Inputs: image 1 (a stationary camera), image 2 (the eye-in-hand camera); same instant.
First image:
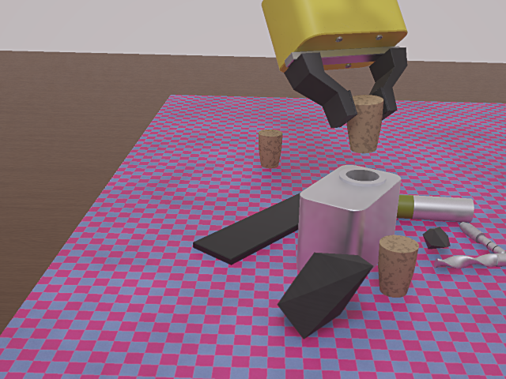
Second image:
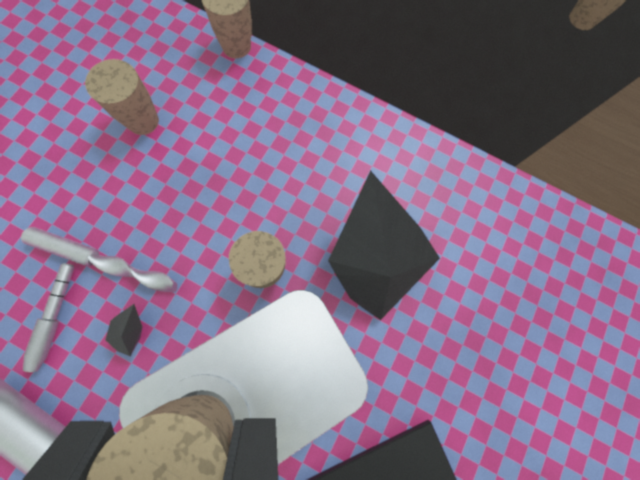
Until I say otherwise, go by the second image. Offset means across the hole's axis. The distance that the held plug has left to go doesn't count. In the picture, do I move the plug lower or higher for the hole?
Move it lower in the picture.

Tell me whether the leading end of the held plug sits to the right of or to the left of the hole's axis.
Right

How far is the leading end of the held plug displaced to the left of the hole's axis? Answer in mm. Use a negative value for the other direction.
-6.2

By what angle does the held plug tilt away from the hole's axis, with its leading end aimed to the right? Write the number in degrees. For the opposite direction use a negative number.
-4

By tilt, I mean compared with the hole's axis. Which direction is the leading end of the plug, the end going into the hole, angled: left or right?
left
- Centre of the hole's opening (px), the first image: (362, 175)
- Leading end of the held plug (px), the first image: (363, 148)
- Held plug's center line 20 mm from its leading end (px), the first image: (364, 122)
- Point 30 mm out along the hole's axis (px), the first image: (366, 137)
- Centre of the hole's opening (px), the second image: (199, 428)
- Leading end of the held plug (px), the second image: (199, 429)
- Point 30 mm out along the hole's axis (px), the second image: (167, 462)
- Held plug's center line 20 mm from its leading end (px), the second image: (181, 455)
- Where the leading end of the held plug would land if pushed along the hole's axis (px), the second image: (218, 409)
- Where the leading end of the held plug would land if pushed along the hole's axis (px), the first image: (360, 179)

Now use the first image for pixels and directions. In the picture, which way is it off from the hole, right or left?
left

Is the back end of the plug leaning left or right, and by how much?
Left, 3°

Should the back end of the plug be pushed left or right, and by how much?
Right, 3°
